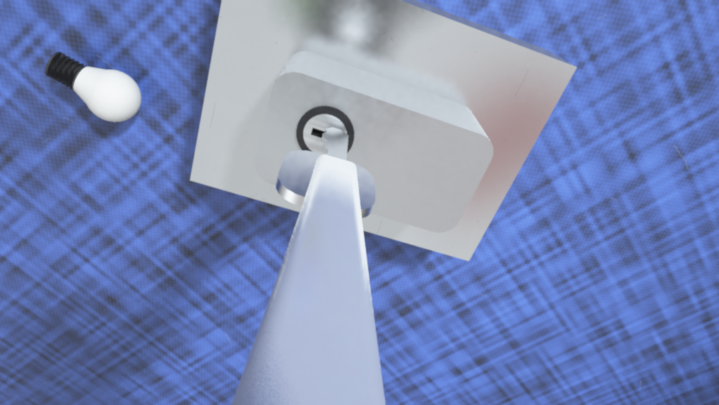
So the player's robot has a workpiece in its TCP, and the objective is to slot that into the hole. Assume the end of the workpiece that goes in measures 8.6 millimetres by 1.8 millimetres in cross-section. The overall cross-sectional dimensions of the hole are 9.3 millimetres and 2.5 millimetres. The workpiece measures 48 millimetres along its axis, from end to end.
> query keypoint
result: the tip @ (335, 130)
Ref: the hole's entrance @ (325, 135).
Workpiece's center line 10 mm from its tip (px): (333, 143)
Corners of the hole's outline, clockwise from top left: (312, 127), (339, 136), (337, 143), (310, 134)
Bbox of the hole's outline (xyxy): [310, 127, 339, 143]
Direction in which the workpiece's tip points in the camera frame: [0.01, -0.52, 0.85]
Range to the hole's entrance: 15.7 cm
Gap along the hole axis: 1.3 mm
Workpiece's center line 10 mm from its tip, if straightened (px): (333, 142)
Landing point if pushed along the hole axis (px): (335, 129)
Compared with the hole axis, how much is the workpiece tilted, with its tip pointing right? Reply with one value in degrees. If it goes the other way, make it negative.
0
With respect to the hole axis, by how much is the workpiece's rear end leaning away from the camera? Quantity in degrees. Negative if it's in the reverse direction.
+2
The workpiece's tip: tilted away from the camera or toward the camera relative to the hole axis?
Toward
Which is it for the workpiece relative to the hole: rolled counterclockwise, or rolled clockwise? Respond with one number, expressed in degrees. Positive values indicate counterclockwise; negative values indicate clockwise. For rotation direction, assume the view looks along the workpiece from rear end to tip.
+2
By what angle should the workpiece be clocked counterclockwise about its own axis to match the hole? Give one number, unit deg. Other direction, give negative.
-2
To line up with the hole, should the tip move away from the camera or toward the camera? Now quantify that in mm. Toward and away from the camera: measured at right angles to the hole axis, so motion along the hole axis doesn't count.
2.7 mm away
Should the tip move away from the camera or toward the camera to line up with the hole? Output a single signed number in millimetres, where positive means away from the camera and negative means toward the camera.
+2.7
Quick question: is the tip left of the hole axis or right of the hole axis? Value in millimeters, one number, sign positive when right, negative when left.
+3.1
